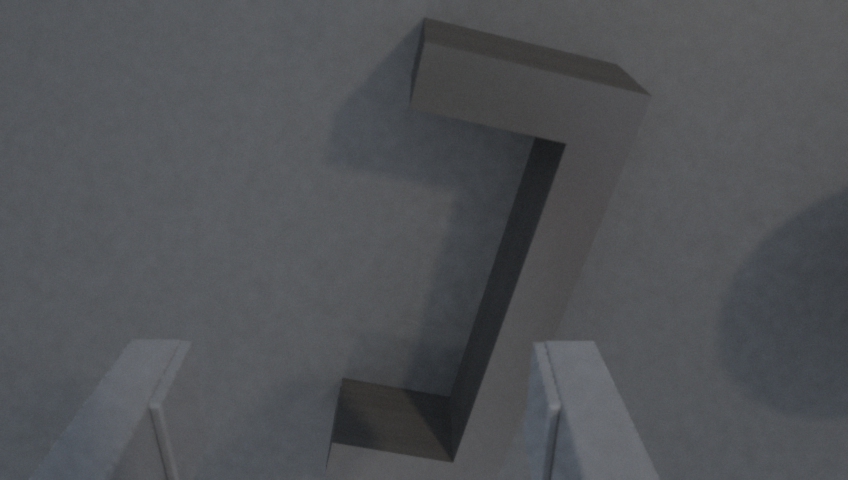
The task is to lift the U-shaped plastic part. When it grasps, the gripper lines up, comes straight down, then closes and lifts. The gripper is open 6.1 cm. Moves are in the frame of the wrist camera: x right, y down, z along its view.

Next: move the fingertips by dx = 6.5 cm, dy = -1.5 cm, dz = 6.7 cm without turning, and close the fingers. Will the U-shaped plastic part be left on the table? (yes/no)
yes

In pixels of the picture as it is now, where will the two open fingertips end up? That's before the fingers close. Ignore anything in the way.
(503, 284) and (714, 285)
